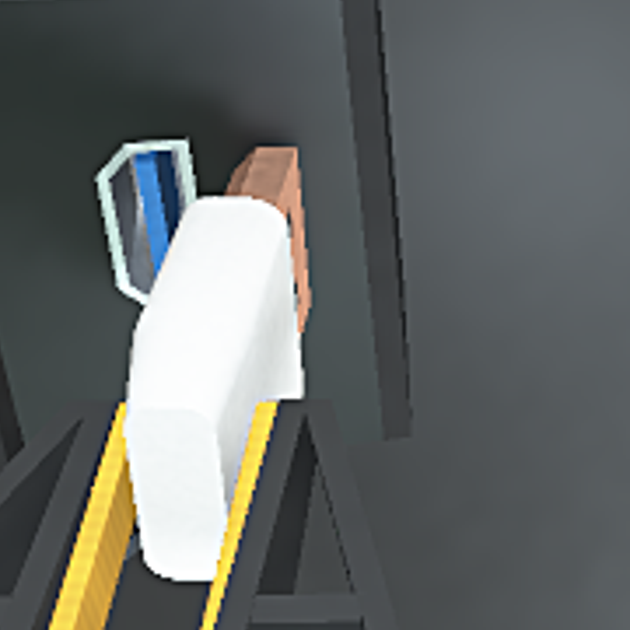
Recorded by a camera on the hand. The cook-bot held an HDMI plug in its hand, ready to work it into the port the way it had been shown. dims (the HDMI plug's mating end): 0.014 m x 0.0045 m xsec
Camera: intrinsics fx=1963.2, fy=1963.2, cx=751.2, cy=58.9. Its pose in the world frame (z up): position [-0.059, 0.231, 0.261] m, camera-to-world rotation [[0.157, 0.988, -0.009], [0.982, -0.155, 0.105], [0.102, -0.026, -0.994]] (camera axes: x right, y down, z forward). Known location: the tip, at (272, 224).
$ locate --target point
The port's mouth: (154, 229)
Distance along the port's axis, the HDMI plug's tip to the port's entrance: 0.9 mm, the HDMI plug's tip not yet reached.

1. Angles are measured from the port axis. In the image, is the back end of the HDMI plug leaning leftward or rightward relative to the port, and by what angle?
Leftward, 11°
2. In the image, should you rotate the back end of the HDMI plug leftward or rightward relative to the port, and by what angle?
Rightward, 11°
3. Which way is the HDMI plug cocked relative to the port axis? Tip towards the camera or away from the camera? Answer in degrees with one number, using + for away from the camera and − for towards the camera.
3
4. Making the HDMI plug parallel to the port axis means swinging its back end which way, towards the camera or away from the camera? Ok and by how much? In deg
3° away
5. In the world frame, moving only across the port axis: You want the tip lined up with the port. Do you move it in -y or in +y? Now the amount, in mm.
8.3 mm -y
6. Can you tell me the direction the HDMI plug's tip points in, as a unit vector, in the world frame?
[-0.52, 0.17, -0.83]
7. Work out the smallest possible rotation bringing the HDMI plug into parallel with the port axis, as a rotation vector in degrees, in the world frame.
[-8, 6, 6]
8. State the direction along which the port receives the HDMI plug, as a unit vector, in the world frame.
[-0.61, 0.00, -0.79]
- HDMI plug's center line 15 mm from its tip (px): (226, 360)
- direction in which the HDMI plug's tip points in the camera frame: [0.00, -0.52, 0.85]
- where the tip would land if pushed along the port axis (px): (273, 216)
